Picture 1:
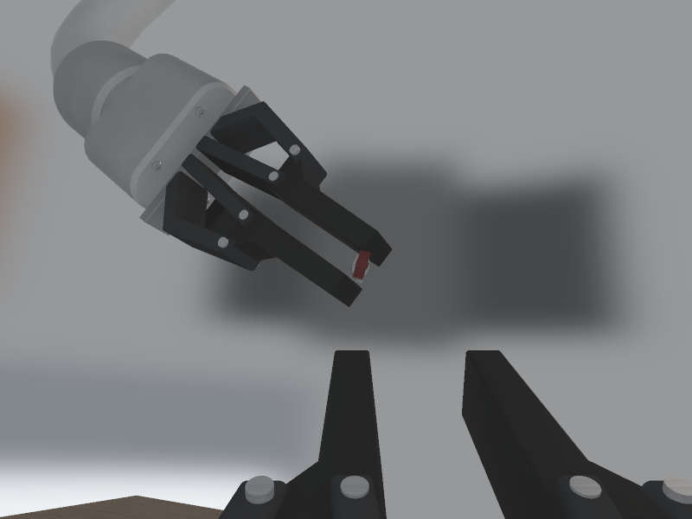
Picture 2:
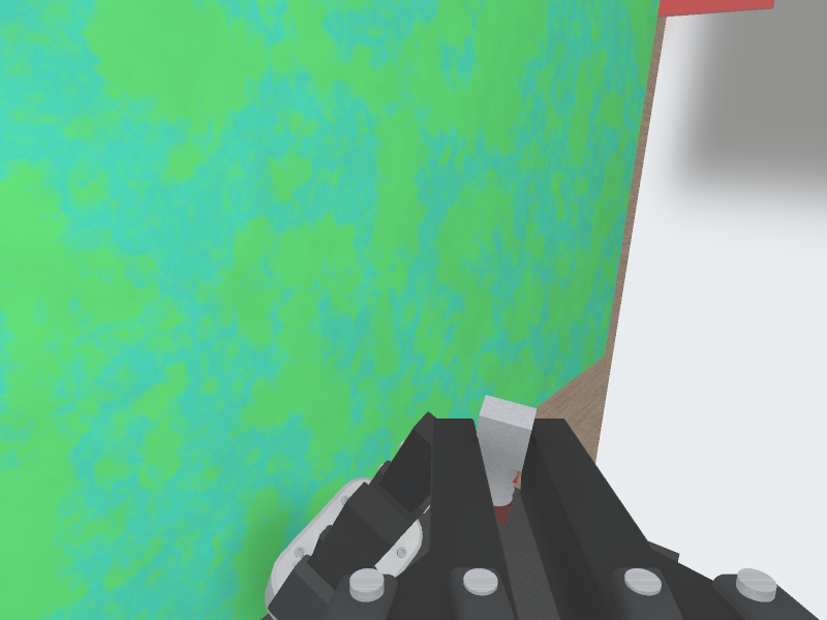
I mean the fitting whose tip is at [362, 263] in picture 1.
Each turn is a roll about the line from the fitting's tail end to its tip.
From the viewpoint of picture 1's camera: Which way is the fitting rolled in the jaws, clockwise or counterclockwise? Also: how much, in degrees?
counterclockwise, 19°
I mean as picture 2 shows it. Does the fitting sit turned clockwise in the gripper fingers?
yes
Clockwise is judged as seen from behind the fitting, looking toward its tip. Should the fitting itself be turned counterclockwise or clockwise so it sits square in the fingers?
counterclockwise
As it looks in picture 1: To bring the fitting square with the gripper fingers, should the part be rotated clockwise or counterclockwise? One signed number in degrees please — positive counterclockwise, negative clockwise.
-19
